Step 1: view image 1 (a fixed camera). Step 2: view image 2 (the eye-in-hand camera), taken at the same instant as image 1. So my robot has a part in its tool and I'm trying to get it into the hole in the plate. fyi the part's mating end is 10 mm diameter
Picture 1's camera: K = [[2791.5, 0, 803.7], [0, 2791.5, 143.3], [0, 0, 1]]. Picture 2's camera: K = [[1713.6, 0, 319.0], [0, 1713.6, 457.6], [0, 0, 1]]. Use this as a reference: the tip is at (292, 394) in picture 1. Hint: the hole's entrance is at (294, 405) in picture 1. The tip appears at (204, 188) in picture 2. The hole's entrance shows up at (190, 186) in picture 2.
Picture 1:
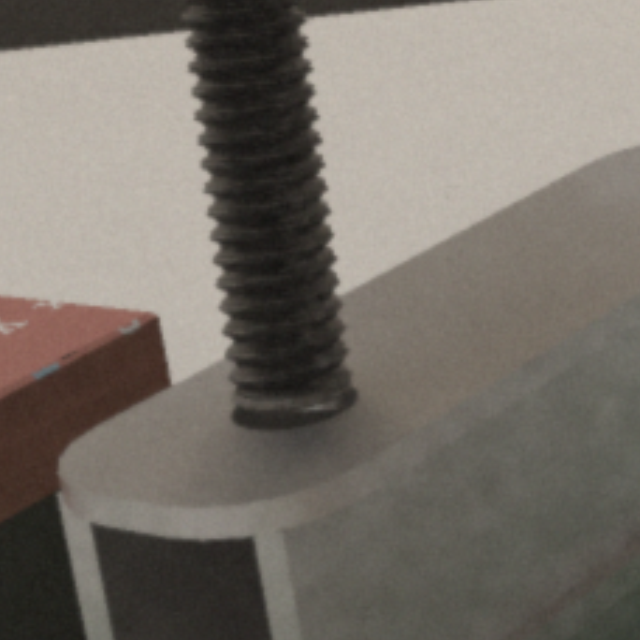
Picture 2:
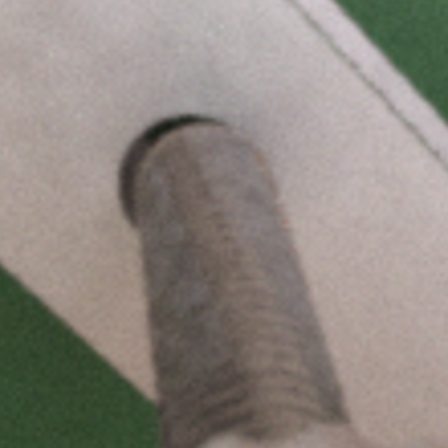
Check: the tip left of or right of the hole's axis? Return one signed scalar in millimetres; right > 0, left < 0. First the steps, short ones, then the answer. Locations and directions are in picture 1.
Tip at (292, 394), hole at (294, 405)
Gap along the axis ≈ 0.5 mm
Pushed straight in, it lands at (293, 401)
Its miss has a component of 0.6 px left
Scale that way ≈ 12.62 px/mm
Offset = 0.6 / 12.62 = 0.0 mm
Answer: 0.0

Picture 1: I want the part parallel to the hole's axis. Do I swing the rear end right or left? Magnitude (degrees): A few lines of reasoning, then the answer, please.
Tip at (292, 394)
30 mm back along its center line: (245, 30)
If it were straight, that would be at (229, 37)
The difference has a component of 17.4 px right
At about 13.02 px/mm, that's 17.4 / 13.02 = 1.3 mm
Its rear end leans asin(1.3 / 30) = 2° that way, so its tip points left
Answer: left, 2 degrees

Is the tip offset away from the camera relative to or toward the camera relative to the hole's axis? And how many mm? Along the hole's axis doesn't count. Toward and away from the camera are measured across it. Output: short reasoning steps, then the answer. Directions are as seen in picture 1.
Picture 1: tip at (292, 394), hole at (294, 405)
Picture 2: tip at (204, 188), hole at (190, 186)
Let g be the gap along the axis, d the offset away from picture 1's camera, and s the offset to the right in picture 1
s ≈ 0.0 mm
In picture 1 it looks 0.9 mm out along the axis: 0.94 g + 0.35 d = 0.9
In picture 2 it looks 1.0 mm across the axis (right is positive): 1.0 d + 0.04 s = 1.0
Solving: g = 0.6 mm, d = 1.0 mm
Answer: away, 1.0 mm

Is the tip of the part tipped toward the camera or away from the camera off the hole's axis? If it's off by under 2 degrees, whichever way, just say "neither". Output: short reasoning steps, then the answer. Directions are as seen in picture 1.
Tip at (292, 394)
30 mm back along its center line: (245, 30)
If it were straight, that would be at (229, 37)
The difference has a component of 6.7 px away from the camera
At about 2.86 px/mm, that's 6.7 / 2.86 = 2.3 mm
Its rear end leans asin(2.3 / 30) = 4° that way, so its tip points toward the camera
Answer: toward
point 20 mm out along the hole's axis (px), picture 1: (253, 169)
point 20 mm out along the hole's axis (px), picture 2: (186, 286)
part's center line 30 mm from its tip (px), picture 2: (243, 376)
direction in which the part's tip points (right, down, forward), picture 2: [-0.13, -0.48, 0.87]
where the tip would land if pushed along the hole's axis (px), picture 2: (204, 186)

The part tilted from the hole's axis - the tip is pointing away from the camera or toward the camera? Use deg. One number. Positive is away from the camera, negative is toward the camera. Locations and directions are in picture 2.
-2

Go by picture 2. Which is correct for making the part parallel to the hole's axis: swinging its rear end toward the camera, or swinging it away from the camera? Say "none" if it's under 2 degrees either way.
toward
